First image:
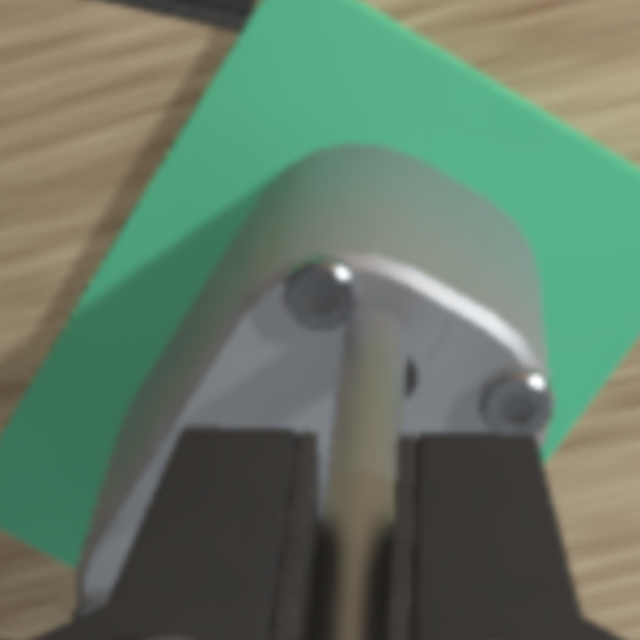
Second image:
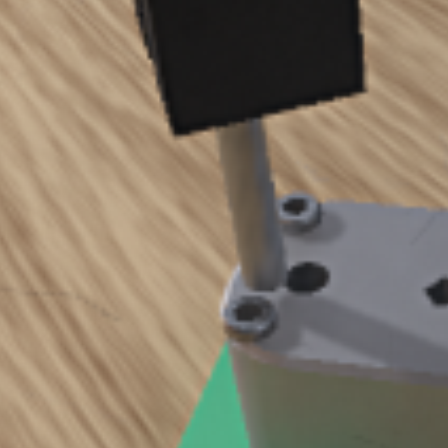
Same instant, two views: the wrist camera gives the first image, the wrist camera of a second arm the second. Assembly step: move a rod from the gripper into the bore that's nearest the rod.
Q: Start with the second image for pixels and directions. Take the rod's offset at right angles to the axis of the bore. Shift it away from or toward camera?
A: Away
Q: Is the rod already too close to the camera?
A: Yes
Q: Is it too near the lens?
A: Yes
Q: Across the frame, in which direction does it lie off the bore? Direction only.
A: left
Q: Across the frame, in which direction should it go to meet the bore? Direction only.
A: right
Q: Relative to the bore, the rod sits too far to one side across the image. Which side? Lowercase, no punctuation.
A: left
